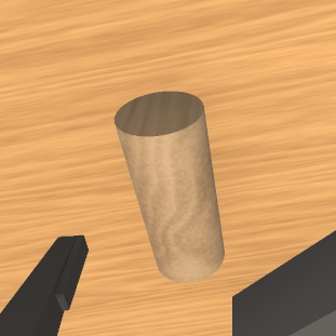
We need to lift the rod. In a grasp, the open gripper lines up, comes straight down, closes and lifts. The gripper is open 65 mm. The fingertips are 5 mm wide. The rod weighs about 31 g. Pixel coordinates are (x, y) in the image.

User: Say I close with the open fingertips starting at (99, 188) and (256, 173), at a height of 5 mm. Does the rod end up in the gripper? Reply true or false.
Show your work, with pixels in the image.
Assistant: Way in: clear.
The fingers overlap it by 25 mm from their tips.
Width at the pads: 29 mm
Once gripped, the pads press on it head-on.
Weight: about 31 g
Center of mass: (177, 193), 2 mm horizontally from the middle of where it's gripped
The pads can hold that.
Answer: true
